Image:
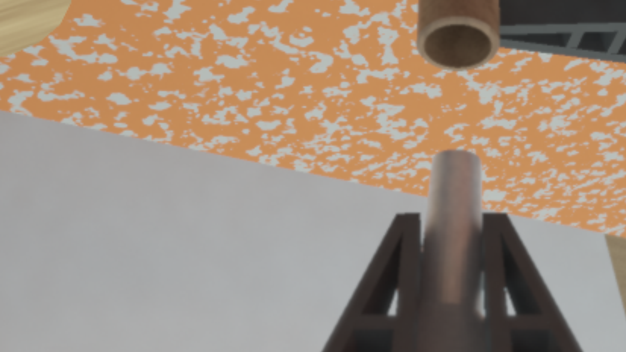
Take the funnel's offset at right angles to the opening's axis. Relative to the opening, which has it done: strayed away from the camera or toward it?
away

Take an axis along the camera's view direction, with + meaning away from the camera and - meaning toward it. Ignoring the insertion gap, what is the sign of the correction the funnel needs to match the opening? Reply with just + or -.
-

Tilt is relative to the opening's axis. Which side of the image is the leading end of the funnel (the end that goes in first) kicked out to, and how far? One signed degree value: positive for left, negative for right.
-2.0°

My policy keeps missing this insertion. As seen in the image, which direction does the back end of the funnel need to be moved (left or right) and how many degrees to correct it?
Right, 2.0 degrees

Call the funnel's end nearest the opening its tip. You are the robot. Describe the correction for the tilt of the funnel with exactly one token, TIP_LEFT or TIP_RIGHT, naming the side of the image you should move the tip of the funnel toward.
TIP_LEFT
